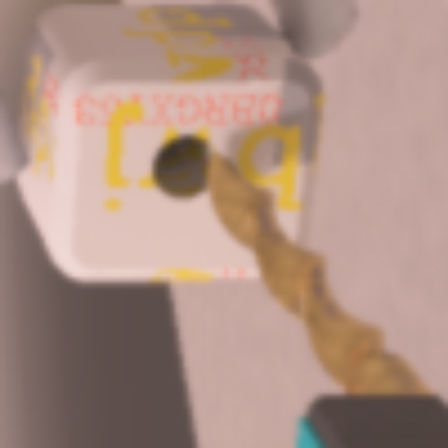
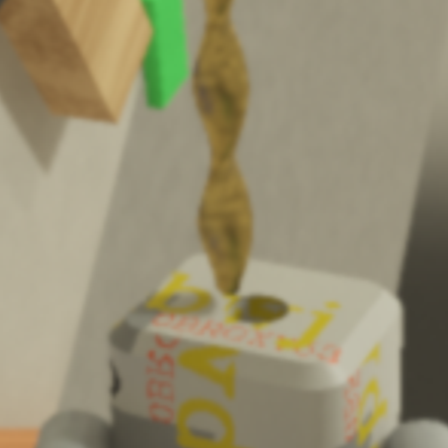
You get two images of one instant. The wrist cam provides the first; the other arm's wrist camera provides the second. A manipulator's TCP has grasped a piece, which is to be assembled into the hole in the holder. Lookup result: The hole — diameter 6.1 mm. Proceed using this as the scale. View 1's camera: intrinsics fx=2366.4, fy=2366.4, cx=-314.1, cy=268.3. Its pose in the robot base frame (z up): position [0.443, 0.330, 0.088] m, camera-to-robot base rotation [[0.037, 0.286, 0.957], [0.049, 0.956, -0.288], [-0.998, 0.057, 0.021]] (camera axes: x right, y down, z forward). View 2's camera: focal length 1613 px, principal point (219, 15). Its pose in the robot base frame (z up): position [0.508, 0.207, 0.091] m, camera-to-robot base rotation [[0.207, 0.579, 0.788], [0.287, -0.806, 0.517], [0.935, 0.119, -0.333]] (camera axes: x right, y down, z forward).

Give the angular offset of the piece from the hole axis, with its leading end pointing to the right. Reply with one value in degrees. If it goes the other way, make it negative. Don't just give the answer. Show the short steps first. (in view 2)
Leading end at (227, 285)
20 mm back along its center line: (220, 79)
If it were straight, that would be at (225, 82)
The difference has a component of 5.3 px to the left
At about 11.0 px/mm, that's 5.3 / 11.0 = 0.5 mm
Its tail end leans asin(0.5 / 20) = 1° that way, so its leading end points to the right
Answer: +1
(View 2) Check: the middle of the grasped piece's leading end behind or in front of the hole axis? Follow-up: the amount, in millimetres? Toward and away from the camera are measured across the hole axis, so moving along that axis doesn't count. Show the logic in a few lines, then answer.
View 2: leading end at (227, 285), hole at (257, 309)
View 1: leading end at (225, 177), hole at (185, 167)
Let g be the gap along the axis, d the offset away from view 2's camera, and s the offset to the right in view 2
s ≈ -2.8 mm
In view 2 it looks 2.2 mm out along the axis: 0.9 g + 0.44 d = 2.2
In view 1 it looks 2.6 mm out along the axis: 0.41 g + 0.89 d - 0.19 s = 2.6
Solving: g = 1.7 mm, d = 1.5 mm
Answer: 1.5 mm behind
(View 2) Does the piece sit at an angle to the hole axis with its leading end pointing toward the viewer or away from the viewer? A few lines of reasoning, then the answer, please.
Leading end at (227, 285)
20 mm back along its center line: (220, 79)
If it were straight, that would be at (225, 82)
The difference has a component of 4.4 px away from the viewer
At about 3.48 px/mm, that's 4.4 / 3.48 = 1.3 mm
Its tail end leans asin(1.3 / 20) = 4° that way, so its leading end points toward the viewer
Answer: toward
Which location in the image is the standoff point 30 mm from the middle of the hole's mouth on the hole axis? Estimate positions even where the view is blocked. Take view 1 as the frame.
(274, 298)
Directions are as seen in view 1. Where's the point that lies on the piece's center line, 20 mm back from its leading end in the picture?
(296, 272)
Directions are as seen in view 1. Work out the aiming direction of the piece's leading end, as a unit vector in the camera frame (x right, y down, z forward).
[-0.08, -0.42, 0.90]
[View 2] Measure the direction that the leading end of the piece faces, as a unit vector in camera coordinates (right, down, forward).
[0.03, 0.98, 0.22]
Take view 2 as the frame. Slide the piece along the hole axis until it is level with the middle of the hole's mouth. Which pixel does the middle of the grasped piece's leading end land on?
(227, 301)
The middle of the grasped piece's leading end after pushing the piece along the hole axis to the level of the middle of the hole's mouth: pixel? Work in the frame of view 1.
(220, 170)
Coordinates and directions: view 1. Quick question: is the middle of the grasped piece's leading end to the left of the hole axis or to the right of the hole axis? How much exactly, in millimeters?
3.2 mm right
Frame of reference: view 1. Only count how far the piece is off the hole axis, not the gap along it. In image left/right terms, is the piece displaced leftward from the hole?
No
